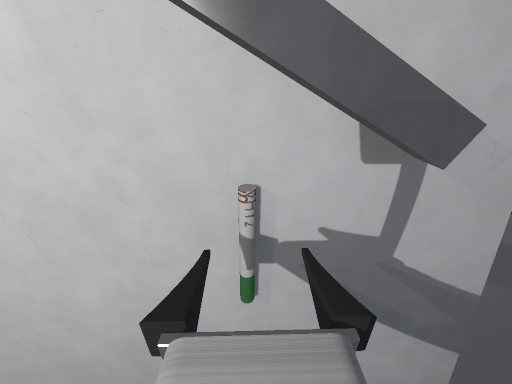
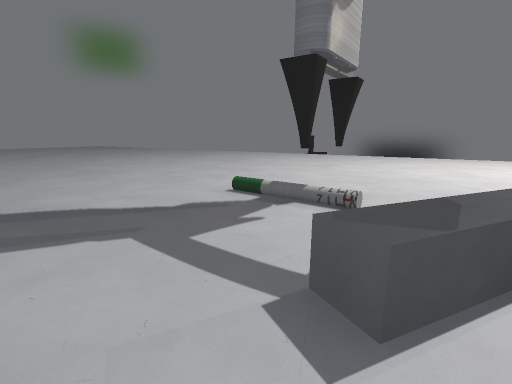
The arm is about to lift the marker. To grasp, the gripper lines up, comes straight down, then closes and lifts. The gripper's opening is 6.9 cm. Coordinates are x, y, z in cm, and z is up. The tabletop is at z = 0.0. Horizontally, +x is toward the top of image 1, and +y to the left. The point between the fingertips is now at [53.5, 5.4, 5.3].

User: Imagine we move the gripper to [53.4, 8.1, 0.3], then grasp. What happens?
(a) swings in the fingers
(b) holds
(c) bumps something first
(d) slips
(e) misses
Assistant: d
